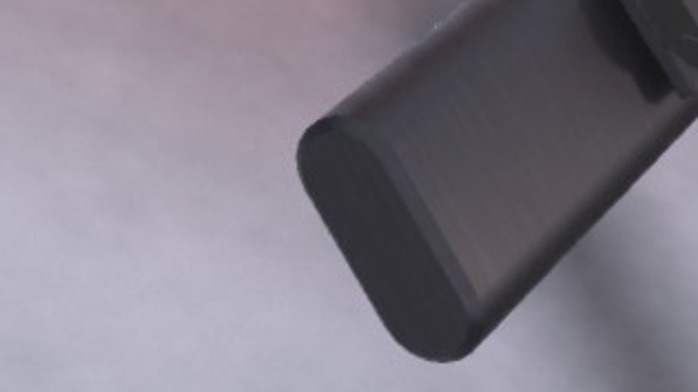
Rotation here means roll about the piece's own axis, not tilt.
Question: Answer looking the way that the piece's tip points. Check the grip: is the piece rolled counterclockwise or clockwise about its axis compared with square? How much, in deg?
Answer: Counterclockwise, 5°
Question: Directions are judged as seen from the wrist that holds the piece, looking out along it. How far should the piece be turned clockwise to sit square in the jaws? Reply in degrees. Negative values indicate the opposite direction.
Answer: 5
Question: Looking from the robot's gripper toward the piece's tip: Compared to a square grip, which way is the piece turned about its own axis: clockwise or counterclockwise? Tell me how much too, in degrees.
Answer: Counterclockwise, 5°
